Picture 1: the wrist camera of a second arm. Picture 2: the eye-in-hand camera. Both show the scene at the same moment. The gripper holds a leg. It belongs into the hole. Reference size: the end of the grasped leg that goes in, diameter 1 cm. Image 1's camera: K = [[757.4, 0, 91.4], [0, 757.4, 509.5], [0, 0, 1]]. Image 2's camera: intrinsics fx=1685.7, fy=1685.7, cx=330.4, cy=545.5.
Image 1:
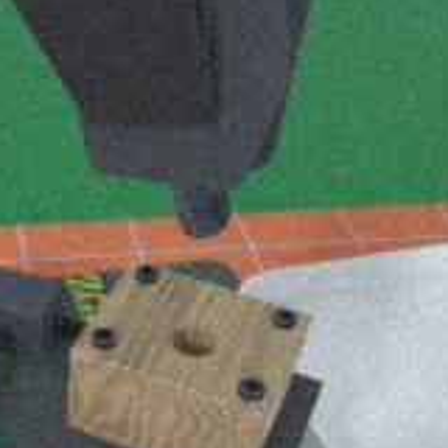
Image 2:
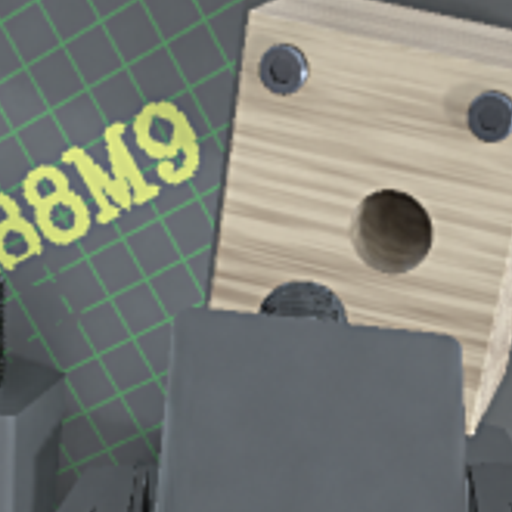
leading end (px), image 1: (205, 220)
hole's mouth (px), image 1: (193, 341)
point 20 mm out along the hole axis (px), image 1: (209, 265)
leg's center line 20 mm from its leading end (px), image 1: (191, 136)
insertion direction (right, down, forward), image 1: [-0.05, 0.59, 0.81]
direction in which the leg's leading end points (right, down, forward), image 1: [0.25, 0.39, 0.89]
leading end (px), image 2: (301, 317)
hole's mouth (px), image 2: (390, 232)
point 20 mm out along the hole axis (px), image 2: (349, 277)
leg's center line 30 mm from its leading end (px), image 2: (303, 481)
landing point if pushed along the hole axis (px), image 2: (363, 251)
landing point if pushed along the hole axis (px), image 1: (184, 328)

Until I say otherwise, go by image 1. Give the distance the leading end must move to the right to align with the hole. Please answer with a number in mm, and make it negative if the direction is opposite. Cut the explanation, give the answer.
2.5

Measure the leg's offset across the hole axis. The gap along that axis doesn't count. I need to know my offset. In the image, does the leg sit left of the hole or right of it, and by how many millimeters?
Left of it, 2.5 mm

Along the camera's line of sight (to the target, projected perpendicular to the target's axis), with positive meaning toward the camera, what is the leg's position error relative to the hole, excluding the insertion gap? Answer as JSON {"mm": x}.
{"mm": -3.6}

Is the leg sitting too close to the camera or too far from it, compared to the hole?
Too far

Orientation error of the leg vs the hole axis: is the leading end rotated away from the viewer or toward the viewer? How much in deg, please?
away, 15 degrees

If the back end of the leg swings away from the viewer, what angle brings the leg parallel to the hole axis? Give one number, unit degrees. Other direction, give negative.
15

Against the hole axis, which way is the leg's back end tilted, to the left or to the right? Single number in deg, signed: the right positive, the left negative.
-14

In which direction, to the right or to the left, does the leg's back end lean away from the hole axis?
left
